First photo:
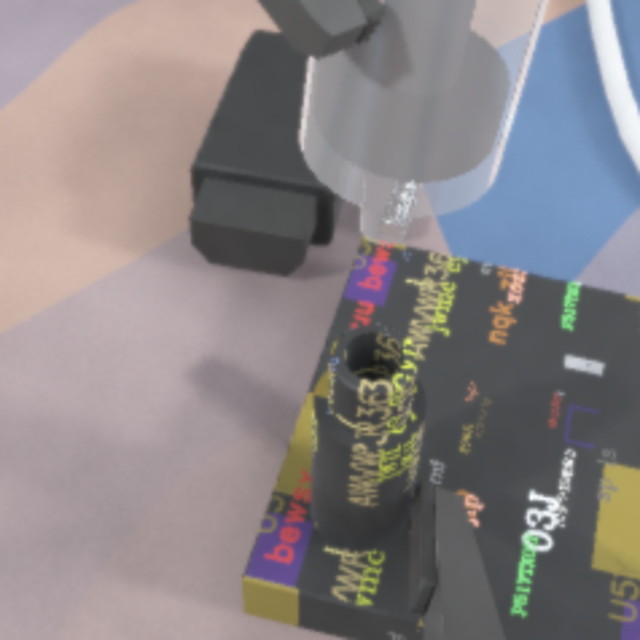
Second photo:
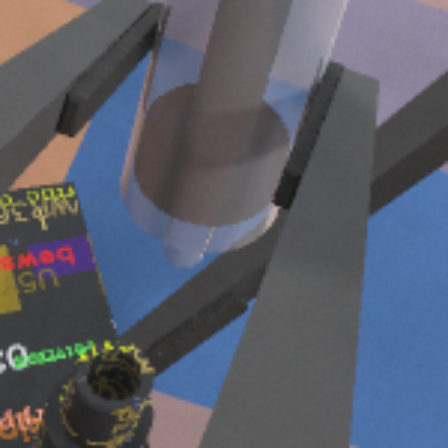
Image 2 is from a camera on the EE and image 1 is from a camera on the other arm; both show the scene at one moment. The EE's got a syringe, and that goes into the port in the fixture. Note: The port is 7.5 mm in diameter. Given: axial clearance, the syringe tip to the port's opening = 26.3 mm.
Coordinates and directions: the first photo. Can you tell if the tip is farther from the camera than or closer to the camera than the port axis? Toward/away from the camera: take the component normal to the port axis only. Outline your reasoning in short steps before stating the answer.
The first photo: tip at [382, 228], port at [374, 356]
The second photo: tip at [183, 252], port at [114, 375]
Let g be the gap along the axis, d the offset away from the first photo's camera, and s the offset to the right in the first photo
s ≈ -0.3 mm
In the first photo it looks 13.2 mm out along the axis: 0.6 g + 0.8 d = 13.2
In the second photo it looks 15.8 mm out along the axis: 0.54 g - 0.58 d + 0.61 s = 15.8
Solving: g = 26.2 mm, d = -3.2 mm
Answer: closer
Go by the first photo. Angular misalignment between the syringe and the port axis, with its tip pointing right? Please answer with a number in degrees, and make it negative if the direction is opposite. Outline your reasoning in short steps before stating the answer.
Tip at [382, 228]
20 mm back along its center line: [414, 78]
If it were straight, that would be at [396, 78]
The difference has a component of 17.8 px right
At about 11.0 px/mm, that's 17.8 / 11.0 = 1.6 mm
Its upper end leans asin(1.6 / 20) = 5° that way, so its tip points left
Answer: -5
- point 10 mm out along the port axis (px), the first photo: [378, 304]
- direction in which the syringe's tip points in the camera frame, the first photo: [-0.16, 0.67, 0.72]
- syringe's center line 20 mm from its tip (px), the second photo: [215, 141]
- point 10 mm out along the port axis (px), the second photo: [130, 332]
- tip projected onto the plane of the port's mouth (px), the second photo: [137, 368]
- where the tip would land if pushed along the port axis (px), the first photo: [369, 377]
